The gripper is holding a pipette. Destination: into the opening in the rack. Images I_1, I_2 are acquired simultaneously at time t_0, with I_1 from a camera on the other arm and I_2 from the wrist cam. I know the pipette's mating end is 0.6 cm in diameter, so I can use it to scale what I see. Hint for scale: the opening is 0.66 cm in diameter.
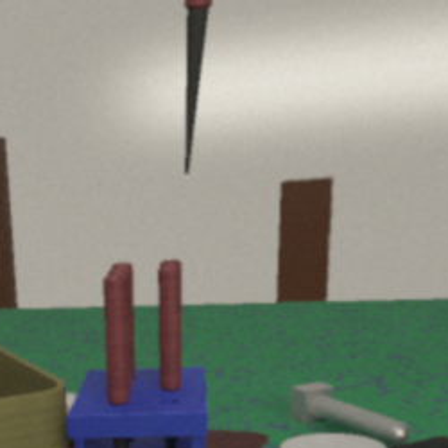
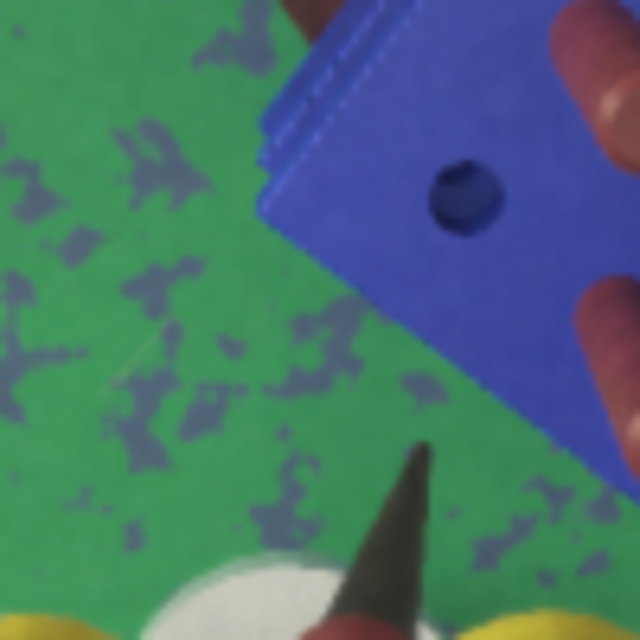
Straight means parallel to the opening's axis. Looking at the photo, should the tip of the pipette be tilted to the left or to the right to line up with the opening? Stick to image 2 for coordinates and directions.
To the left.
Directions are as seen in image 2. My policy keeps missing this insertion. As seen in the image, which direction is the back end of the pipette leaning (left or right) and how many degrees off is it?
Left, 7.1 degrees
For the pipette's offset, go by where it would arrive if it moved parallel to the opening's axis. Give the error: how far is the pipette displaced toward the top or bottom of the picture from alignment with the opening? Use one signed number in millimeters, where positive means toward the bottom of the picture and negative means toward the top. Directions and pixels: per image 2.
+2.1 mm
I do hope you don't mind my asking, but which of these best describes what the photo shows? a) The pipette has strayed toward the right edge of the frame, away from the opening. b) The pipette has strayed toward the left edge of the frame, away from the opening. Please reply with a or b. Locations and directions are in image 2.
b
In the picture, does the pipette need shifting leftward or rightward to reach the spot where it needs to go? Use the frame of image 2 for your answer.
It needs shifting rightward.
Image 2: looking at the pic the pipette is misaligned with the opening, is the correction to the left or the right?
to the right
